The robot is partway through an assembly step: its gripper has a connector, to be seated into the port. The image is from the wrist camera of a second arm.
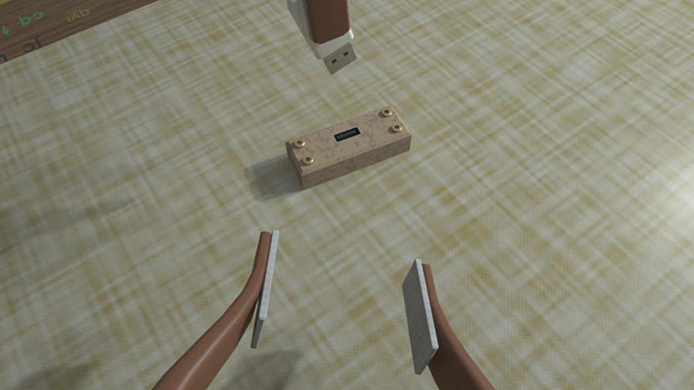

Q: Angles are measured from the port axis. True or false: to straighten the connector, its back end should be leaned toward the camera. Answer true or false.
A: false
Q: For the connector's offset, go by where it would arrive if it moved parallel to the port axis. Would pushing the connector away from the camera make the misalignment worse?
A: Yes
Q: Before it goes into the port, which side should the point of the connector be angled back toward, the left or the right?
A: It should be angled back toward the left.
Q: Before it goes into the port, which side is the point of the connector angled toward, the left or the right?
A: It's angled toward the right.
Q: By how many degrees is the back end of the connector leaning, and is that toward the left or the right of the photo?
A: 18°, toward the left.
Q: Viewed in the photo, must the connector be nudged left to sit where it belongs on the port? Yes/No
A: No
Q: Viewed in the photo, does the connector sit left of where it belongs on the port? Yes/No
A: Yes
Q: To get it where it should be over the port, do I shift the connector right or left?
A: right
